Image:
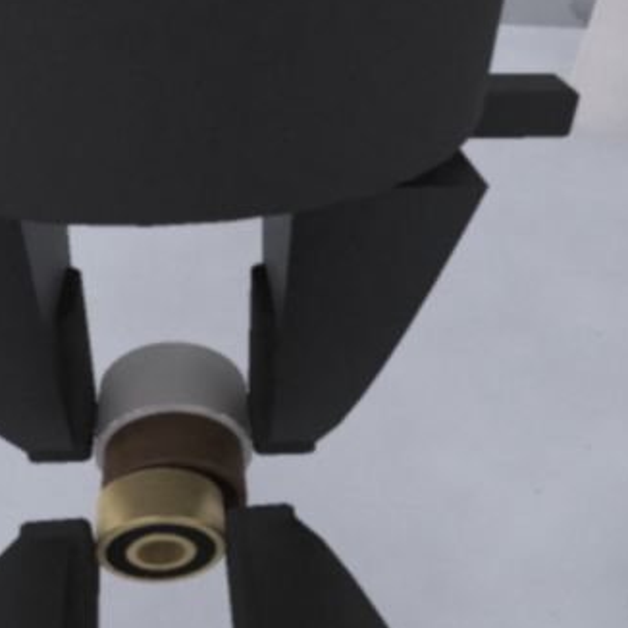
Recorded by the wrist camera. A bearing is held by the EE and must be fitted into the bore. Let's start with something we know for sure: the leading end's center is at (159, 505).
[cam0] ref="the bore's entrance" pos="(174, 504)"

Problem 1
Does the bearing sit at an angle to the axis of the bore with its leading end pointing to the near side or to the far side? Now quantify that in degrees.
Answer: 1° to the near side

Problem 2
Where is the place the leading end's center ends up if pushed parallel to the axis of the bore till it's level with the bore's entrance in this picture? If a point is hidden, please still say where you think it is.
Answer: (159, 502)

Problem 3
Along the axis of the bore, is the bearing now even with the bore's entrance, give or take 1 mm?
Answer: Yes

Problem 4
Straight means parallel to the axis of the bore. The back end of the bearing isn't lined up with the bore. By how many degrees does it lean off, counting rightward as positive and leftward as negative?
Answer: +2°

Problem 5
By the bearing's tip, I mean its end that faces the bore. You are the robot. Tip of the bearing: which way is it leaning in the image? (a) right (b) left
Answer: b

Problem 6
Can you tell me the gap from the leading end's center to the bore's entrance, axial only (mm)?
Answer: 1

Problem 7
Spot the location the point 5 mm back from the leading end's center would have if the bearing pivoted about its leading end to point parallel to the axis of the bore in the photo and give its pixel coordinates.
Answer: (159, 532)

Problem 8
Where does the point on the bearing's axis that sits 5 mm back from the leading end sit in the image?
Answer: (160, 532)

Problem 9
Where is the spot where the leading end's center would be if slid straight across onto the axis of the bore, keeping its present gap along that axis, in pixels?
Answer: (174, 507)

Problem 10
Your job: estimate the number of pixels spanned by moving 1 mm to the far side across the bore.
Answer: 3.6
